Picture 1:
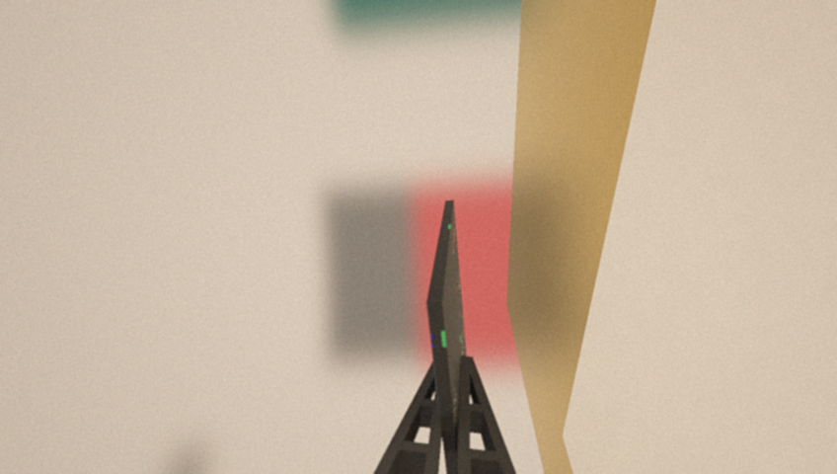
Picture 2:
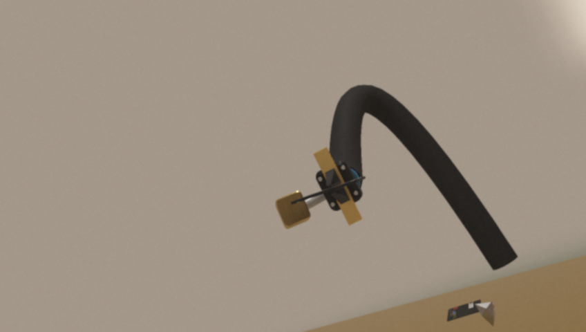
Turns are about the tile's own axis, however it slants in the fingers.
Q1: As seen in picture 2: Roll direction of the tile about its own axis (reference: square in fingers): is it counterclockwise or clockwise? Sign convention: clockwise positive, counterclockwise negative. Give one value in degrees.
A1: +7.4

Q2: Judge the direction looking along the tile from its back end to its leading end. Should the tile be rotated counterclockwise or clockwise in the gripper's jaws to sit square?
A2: Clockwise

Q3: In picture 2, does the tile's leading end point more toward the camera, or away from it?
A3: Toward

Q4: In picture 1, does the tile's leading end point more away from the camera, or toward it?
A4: Away

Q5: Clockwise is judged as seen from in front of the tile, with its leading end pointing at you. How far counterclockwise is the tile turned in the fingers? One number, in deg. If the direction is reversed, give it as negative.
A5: -7.4
